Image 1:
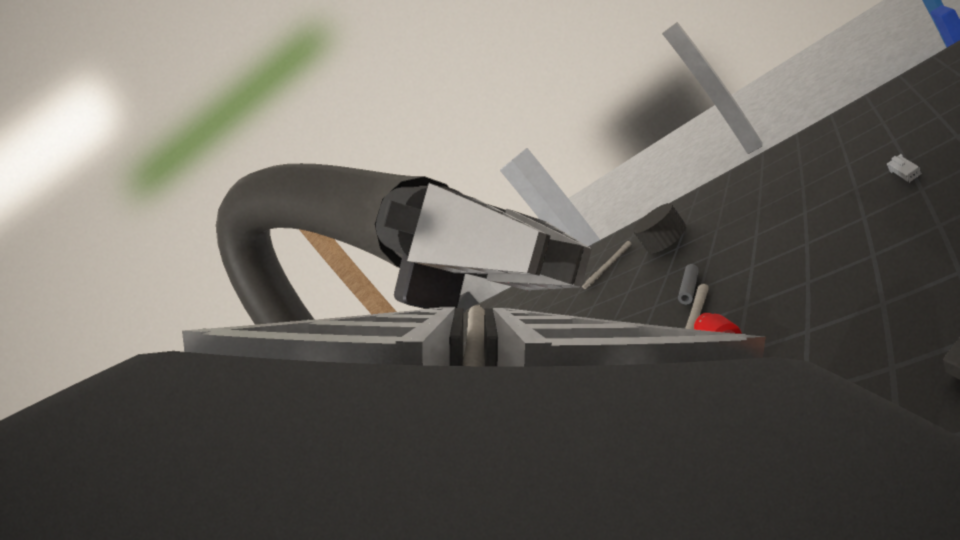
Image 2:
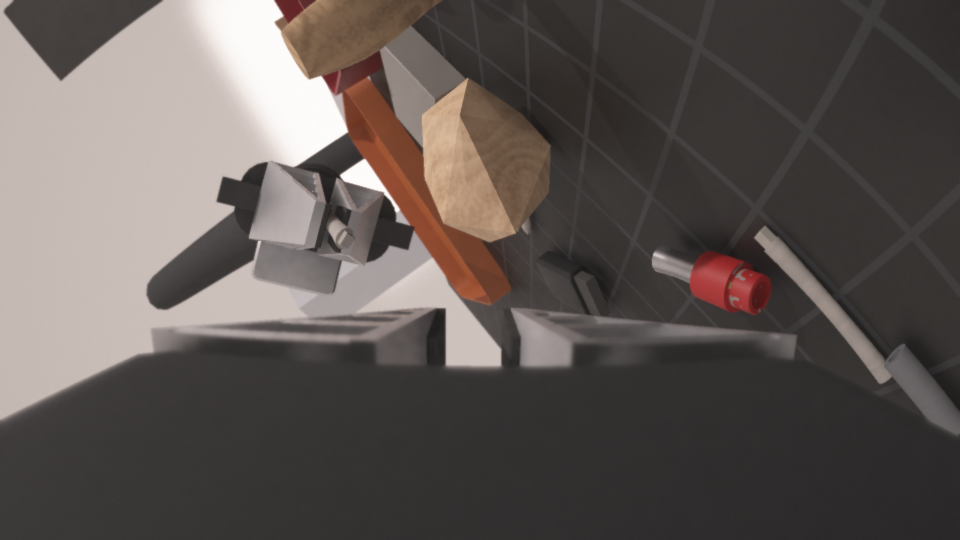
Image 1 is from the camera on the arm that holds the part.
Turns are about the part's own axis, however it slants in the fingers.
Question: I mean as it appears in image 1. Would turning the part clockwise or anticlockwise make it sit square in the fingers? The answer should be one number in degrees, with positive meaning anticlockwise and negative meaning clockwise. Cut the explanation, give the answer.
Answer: -17
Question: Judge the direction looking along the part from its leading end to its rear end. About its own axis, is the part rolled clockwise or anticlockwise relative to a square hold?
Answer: Clockwise
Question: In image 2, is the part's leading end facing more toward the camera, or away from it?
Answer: Toward
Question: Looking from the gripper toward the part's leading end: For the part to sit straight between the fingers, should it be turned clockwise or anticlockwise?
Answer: Clockwise
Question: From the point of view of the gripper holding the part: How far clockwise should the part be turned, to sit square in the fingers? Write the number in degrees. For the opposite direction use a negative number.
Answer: 17
